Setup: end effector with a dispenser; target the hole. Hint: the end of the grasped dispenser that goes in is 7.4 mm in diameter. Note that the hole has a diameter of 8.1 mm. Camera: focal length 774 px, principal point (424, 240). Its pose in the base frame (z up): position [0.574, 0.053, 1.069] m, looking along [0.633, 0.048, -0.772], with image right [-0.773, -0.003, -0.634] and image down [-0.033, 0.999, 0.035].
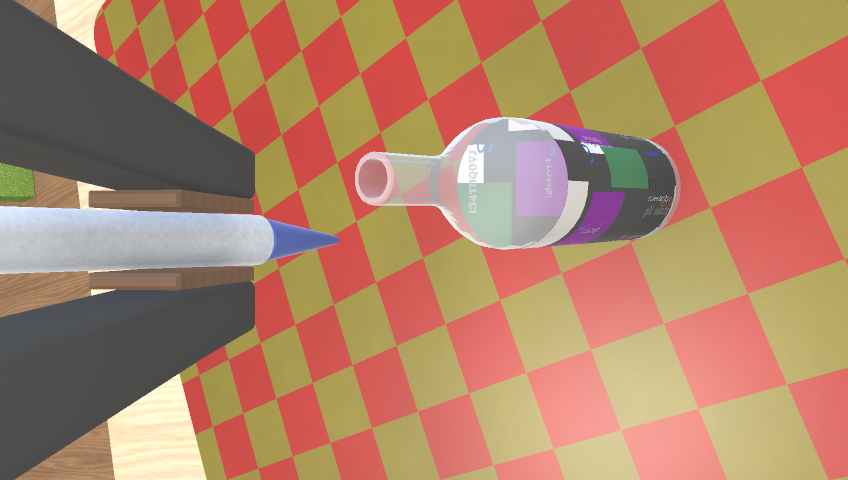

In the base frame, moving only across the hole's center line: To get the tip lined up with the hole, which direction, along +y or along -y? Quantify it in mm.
11.8 mm -y
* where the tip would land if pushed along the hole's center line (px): (383, 237)
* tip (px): (335, 239)
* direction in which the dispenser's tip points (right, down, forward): [0.59, 0.00, 0.81]
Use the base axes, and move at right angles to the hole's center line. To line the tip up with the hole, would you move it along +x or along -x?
+x
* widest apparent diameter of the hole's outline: 40 px
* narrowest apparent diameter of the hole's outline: 29 px
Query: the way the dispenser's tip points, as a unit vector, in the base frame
[0.05, 0.04, -1.00]
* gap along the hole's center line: 13.1 mm
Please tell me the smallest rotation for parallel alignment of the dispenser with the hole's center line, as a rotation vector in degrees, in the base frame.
[-2, 3, 0]
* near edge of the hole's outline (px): (387, 177)
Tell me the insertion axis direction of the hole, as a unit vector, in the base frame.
[0.00, 0.00, -1.00]
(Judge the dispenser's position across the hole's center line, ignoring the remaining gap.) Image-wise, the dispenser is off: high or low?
Low
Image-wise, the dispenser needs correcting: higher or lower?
Higher
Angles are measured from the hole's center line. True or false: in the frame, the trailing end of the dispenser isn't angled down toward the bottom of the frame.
True
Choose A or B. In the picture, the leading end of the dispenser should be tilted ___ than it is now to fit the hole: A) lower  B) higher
B
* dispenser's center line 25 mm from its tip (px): (229, 239)
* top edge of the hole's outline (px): (372, 158)
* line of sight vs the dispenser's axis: 43 degrees
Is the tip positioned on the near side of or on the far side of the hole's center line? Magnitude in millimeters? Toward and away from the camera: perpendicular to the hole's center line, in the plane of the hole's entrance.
2.8 mm to the near side
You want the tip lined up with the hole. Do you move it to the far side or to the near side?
far side
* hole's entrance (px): (372, 178)
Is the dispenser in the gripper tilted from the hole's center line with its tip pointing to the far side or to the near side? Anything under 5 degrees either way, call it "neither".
neither
